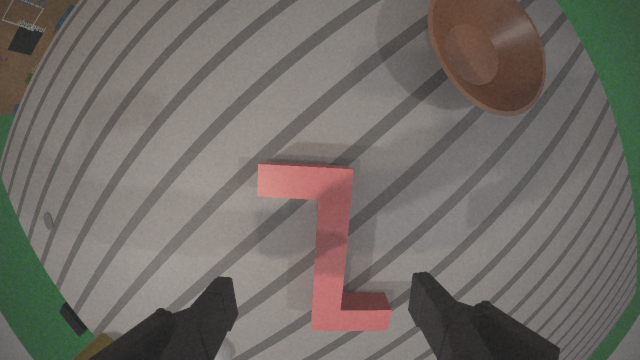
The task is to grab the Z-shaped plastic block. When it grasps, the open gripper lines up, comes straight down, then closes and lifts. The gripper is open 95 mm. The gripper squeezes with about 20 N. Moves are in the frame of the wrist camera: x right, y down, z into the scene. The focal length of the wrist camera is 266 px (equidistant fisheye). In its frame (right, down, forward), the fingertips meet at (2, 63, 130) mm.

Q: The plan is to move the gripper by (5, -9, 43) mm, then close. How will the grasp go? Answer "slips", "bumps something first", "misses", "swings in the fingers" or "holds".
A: holds

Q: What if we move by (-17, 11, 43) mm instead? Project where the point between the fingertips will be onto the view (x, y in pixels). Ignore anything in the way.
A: (297, 286)

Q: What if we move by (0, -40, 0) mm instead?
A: (323, 224)

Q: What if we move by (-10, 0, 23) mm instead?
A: (306, 283)

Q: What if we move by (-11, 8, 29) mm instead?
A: (305, 290)
